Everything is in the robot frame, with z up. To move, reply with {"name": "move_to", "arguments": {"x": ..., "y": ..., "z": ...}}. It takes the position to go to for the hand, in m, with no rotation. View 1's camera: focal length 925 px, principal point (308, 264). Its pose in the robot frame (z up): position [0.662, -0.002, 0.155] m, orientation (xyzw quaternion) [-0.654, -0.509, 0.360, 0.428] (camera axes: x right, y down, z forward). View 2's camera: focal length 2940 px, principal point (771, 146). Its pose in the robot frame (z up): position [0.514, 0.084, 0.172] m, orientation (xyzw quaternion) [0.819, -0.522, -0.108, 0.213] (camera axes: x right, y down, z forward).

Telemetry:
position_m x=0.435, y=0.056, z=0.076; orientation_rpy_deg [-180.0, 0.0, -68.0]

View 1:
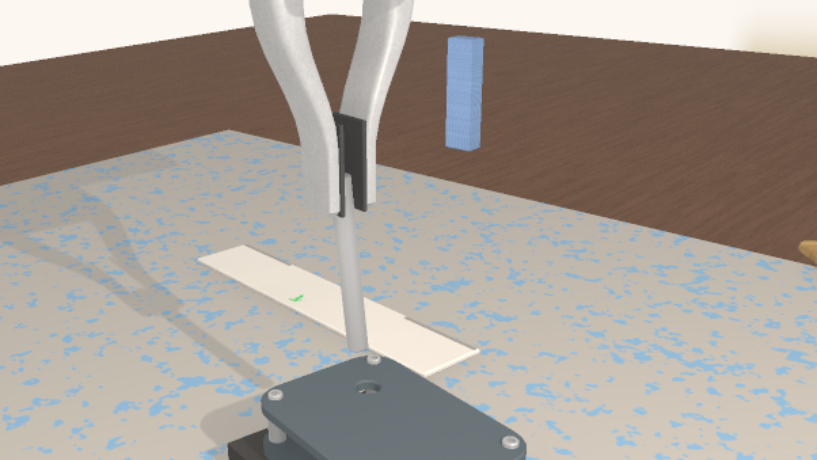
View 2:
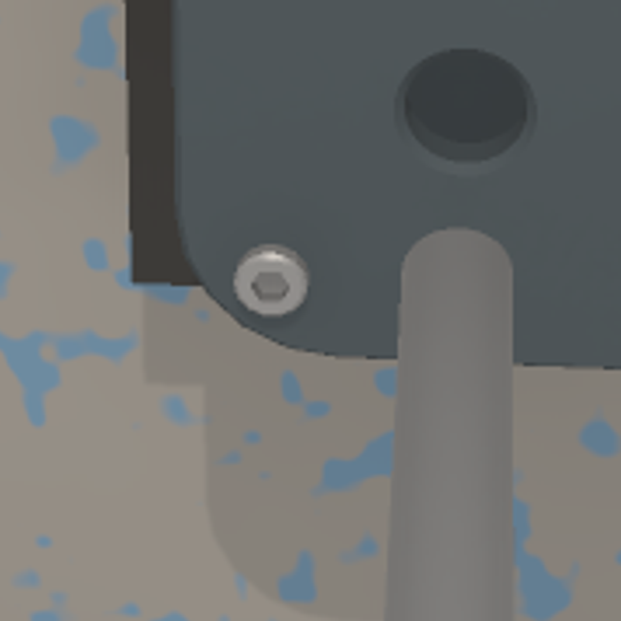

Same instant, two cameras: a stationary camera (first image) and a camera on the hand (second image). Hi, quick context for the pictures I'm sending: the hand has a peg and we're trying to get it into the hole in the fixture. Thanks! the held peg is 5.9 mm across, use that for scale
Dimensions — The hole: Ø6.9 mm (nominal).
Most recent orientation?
[-180.0, 0.0, -68.0]
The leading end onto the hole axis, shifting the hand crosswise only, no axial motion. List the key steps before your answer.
Now at x=0.435, y=0.056, z=0.076
Move by x=0.004, y=0.002, z=0.000
x: 0.435 + 0.004 = 0.439
y: 0.056 + 0.002 = 0.058
z: 0.076 + 0.000 = 0.076
Answer: {"name": "move_to", "arguments": {"x": 0.439, "y": 0.058, "z": 0.076}}
